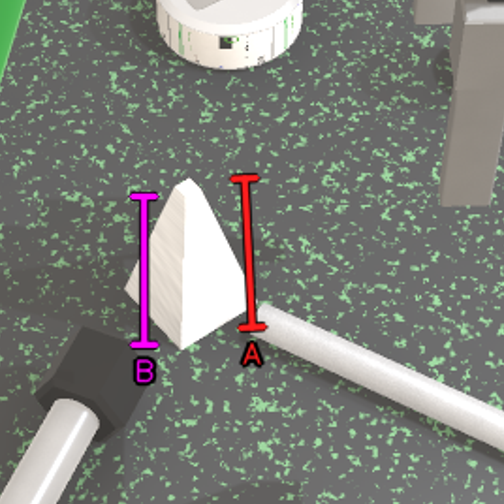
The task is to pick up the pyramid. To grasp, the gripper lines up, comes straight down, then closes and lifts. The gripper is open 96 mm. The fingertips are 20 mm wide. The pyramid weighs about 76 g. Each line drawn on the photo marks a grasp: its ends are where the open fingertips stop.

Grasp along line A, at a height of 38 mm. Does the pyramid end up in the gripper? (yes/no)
no
